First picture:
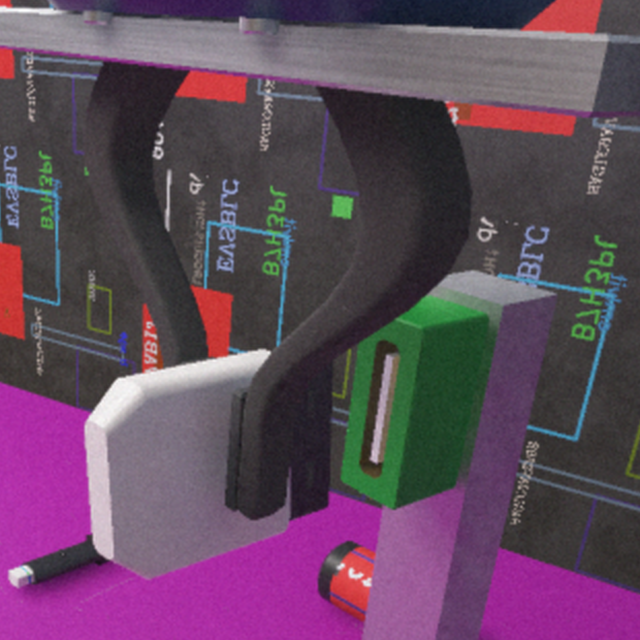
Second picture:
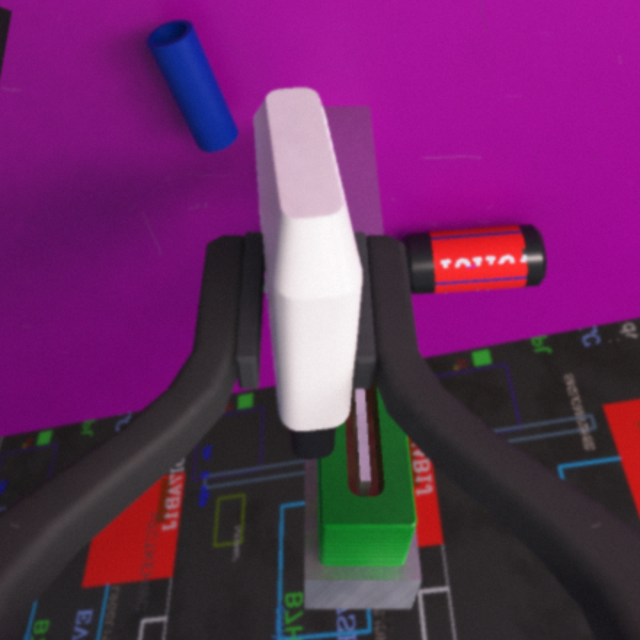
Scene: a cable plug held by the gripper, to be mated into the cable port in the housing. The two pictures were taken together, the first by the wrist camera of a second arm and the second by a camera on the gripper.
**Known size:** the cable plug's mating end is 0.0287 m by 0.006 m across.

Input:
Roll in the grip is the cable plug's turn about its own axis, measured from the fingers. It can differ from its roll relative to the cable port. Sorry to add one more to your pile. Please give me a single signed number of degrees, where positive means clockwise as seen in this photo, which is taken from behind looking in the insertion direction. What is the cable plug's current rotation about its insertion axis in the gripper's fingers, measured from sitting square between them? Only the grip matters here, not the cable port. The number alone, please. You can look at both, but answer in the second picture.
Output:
-7
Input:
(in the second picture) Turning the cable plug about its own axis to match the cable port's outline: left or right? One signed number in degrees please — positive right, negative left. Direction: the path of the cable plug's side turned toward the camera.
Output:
-7
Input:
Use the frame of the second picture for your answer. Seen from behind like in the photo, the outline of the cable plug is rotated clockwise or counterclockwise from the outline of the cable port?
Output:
counterclockwise
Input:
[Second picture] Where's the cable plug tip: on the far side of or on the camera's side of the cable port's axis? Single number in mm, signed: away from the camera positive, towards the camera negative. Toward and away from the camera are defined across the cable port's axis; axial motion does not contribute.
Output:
-7.0
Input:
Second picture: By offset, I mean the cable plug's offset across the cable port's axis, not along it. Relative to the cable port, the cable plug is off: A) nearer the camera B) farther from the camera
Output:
A
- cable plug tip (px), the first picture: (320, 430)
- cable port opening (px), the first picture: (378, 411)
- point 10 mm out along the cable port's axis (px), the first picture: (342, 420)
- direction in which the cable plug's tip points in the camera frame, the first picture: [0.81, -0.23, 0.54]
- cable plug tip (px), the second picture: (302, 367)
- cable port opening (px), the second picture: (362, 416)
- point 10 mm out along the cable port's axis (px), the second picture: (365, 388)
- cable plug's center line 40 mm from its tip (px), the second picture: (301, 174)
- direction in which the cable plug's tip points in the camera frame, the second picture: [0.00, 0.72, 0.70]
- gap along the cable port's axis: 27.1 mm
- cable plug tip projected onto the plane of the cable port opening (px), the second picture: (303, 448)
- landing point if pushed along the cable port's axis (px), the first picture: (425, 400)
